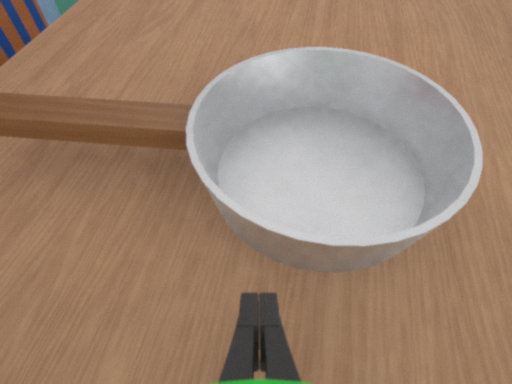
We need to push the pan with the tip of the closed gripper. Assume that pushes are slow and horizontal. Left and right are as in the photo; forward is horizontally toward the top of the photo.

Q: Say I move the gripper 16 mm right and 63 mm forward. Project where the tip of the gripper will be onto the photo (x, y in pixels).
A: (291, 183)

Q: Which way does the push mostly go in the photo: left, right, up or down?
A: up

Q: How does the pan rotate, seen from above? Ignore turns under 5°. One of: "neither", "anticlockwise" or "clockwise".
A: neither

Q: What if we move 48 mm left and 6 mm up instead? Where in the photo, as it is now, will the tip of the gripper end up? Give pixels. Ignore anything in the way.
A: (126, 308)

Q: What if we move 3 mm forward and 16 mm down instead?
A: (259, 318)
